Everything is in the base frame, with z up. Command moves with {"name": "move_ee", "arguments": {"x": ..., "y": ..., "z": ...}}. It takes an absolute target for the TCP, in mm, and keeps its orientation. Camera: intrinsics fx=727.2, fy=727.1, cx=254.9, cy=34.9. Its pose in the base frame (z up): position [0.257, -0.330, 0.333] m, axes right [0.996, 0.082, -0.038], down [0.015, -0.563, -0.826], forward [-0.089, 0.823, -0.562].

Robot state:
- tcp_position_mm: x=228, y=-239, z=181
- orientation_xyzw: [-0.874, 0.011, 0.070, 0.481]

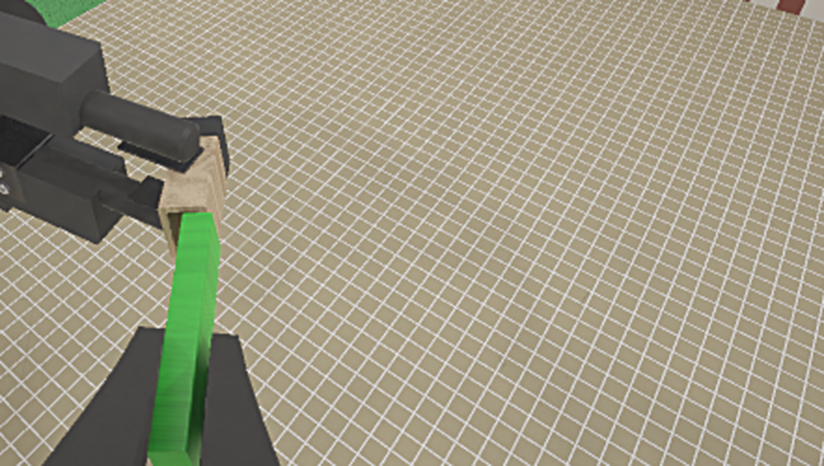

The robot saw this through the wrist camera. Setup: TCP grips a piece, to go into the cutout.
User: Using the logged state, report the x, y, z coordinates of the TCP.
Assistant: x=228, y=-239, z=181
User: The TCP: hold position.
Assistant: {"name": "move_ee", "arguments": {"x": 228, "y": -239, "z": 181}}
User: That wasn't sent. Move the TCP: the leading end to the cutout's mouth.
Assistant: {"name": "move_ee", "arguments": {"x": 224, "y": -238, "z": 179}}
